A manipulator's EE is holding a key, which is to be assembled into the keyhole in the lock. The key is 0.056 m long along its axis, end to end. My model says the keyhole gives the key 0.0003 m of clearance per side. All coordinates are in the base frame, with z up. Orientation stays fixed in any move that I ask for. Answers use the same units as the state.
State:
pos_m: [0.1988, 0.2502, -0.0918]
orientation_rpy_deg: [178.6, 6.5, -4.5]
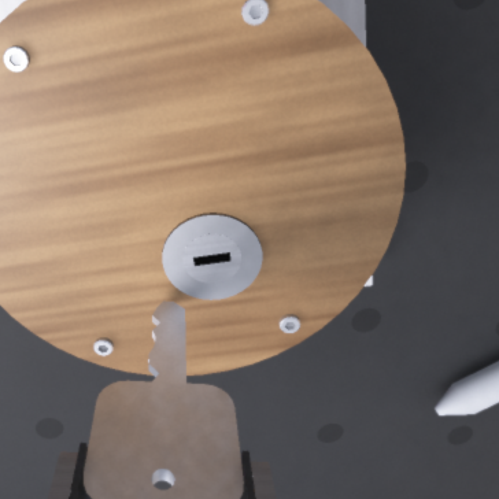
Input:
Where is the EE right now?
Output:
[0.1988, 0.2502, -0.0918]
